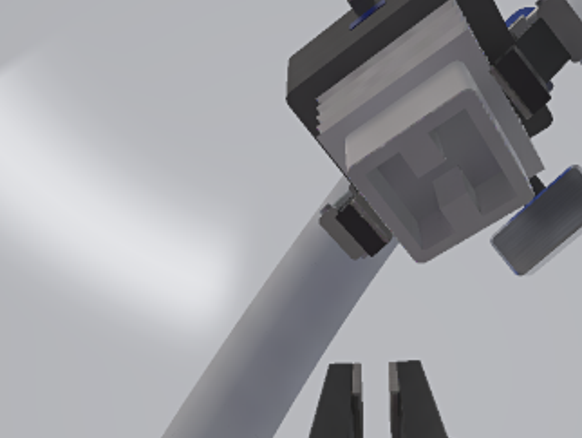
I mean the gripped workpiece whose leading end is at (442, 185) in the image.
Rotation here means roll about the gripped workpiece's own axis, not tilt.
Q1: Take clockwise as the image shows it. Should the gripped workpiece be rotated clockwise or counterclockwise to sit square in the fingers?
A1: counterclockwise
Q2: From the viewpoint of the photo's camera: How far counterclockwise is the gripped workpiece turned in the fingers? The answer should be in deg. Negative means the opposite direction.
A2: -9
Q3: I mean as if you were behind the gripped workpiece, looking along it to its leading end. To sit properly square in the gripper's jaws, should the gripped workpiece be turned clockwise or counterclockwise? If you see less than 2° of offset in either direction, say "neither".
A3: clockwise
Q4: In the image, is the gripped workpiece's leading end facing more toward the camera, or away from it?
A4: toward
